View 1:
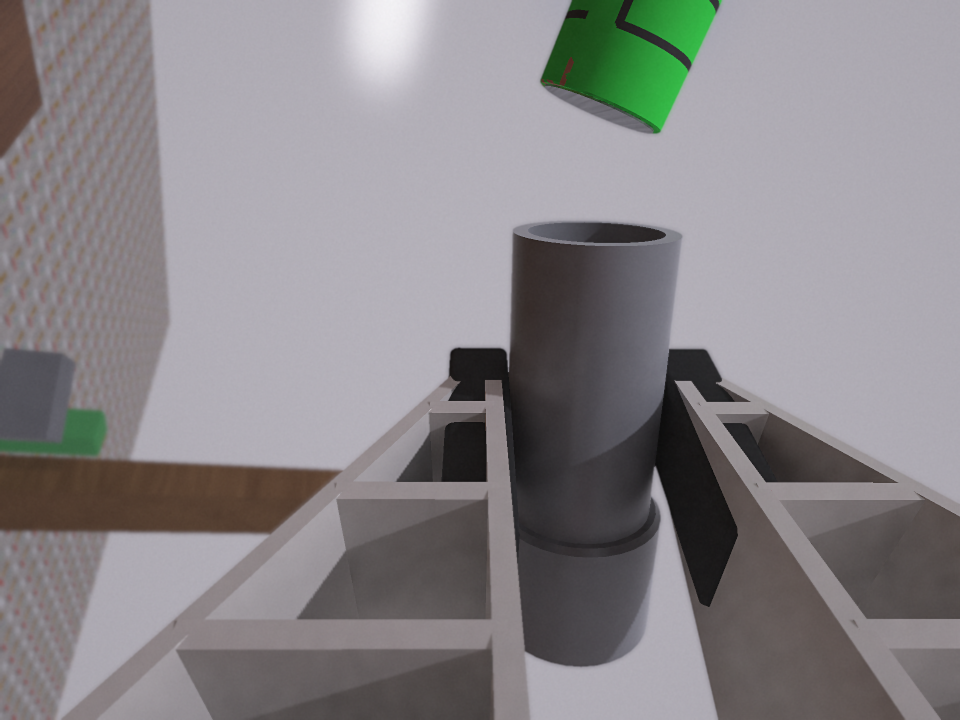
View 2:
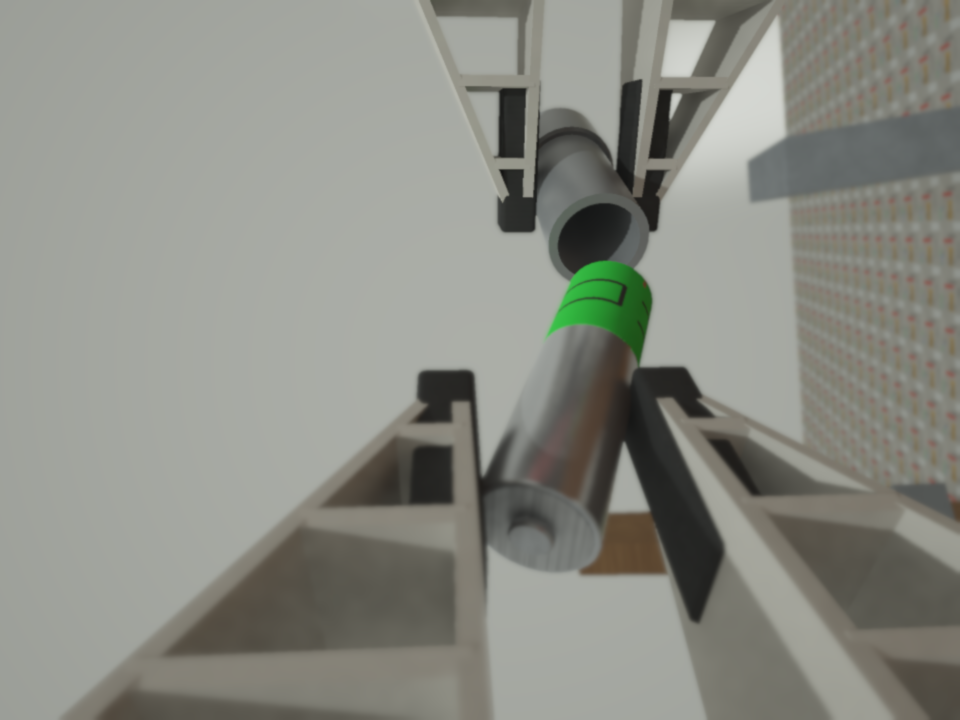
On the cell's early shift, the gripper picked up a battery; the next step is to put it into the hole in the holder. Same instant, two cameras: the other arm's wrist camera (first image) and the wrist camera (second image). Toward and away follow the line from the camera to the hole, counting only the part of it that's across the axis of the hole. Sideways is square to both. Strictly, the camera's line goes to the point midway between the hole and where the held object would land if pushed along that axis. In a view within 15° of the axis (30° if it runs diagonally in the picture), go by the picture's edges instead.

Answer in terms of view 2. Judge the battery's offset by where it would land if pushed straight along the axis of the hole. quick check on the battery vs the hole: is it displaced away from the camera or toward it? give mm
away from the camera, 3.8 mm
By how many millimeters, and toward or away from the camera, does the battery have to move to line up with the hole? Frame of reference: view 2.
3.8 mm toward the camera.
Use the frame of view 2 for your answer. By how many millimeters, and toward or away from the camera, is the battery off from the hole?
3.8 mm away from the camera.
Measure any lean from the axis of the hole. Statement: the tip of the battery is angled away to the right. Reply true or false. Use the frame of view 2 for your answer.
true
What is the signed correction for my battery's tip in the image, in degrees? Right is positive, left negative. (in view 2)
-19°
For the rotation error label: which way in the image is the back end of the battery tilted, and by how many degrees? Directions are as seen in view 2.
Left, 19°
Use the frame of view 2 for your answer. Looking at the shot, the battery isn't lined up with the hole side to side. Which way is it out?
Left
